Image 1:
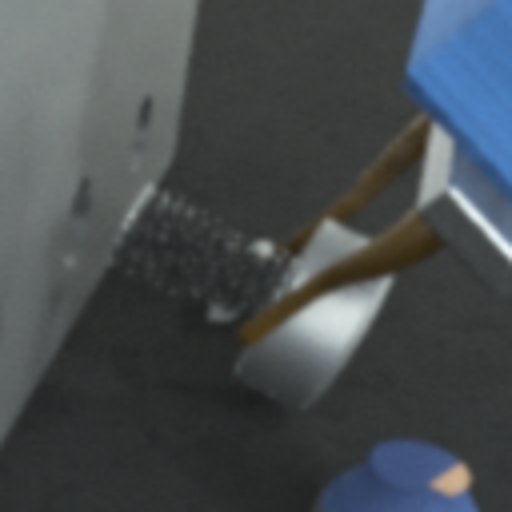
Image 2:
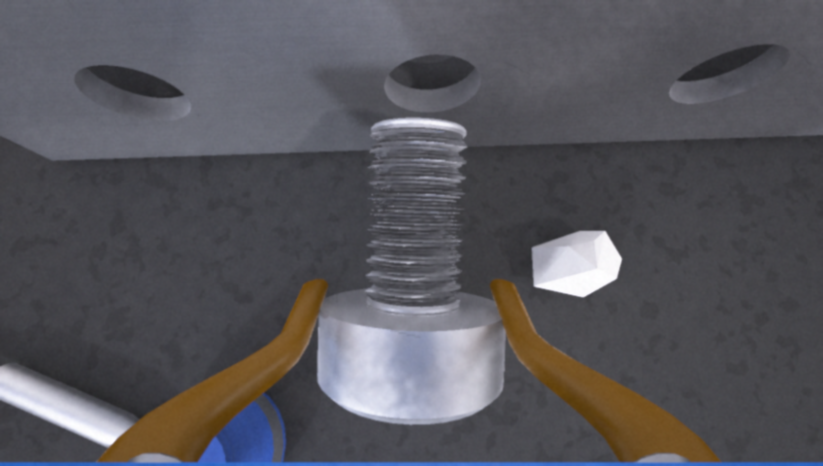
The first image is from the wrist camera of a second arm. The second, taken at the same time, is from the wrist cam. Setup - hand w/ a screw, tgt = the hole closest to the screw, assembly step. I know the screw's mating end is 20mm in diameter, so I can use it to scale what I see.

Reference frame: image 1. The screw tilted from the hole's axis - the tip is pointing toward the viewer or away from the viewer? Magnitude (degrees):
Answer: toward, 3°
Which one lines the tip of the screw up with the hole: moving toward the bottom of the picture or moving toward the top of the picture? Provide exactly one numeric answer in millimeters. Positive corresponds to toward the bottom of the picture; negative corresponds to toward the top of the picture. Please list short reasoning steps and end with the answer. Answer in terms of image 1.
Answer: Tip at (128, 222), hole at (77, 222)
Gap along the axis ≈ 12.1 mm
Pushed straight in, it lands at (75, 212)
Its miss has a component of 9.2 px toward the top of the picture
Scale that way ≈ 4.51 px/mm
Offset = 9.2 / 4.51 = 2.0 mm
Final answer: 2.0
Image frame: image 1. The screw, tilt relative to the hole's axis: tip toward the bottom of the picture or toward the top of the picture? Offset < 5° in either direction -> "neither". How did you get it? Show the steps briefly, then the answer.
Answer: Tip at (128, 222)
50 mm back along its center line: (339, 330)
If it were straight, that would be at (368, 265)
The difference has a component of 70.0 px toward the bottom of the picture
At about 4.85 px/mm, that's 70.0 / 4.85 = 14.4 mm
Its tail end leans asin(14.4 / 50) = 17° that way, so its tip points toward the top of the picture
Final answer: up
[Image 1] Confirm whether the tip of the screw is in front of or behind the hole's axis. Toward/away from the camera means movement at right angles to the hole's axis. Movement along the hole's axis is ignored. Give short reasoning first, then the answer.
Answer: Image 1: tip at (128, 222), hole at (77, 222)
Image 2: tip at (418, 128), hole at (432, 86)
Let g be the gap along the axis, d the offset away from image 1's camera, and s the offset downward in image 1
s ≈ -2.0 mm
In image 1 it looks 10.8 mm out along the axis: 0.98 g + 0.2 d = 10.8
In image 2 it looks -3.2 mm across the axis (right is positive): 0.87 d - 0.49 s = -3.2
Solving: g = 12.0 mm, d = -4.8 mm
Final answer: in front
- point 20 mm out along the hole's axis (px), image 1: (165, 238)
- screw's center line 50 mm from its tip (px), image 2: (410, 370)
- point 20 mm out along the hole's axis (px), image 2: (437, 172)
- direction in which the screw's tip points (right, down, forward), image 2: [0.03, -1.00, -0.05]
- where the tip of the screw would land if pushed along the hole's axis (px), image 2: (416, 76)
